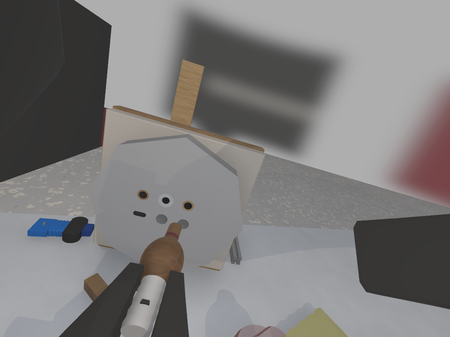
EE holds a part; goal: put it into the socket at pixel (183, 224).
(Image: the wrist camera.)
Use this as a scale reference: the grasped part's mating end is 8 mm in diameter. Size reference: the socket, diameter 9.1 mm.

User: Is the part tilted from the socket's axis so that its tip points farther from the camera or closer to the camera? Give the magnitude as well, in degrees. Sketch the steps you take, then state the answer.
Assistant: If it were straight, the part would be seen about 38° from end-on
It's seen about 44° from end-on
Its rear end leans 44 - 38 = 6° farther from the camera, so its tip points closer to the camera
So: closer, 6°

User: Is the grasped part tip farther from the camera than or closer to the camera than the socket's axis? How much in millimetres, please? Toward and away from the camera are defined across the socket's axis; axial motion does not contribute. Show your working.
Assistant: Tip at [175, 227], socket at [183, 224]
Gap along the axis ≈ 30.4 mm
Pushed straight in, it lands at [184, 202]
Its miss has a component of 20.9 px closer to the camera
Scale that way ≈ 1.11 px/mm
Offset = 20.9 / 1.11 = 18.8 mm
So: closer, 18.8 mm

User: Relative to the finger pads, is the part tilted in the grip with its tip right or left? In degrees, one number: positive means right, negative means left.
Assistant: 2
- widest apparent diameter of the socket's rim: 11 px
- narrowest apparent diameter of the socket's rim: 10 px
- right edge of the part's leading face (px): [181, 229]
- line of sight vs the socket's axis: 37°
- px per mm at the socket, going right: 1.3
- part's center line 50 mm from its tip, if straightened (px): [146, 310]
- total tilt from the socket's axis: 7°
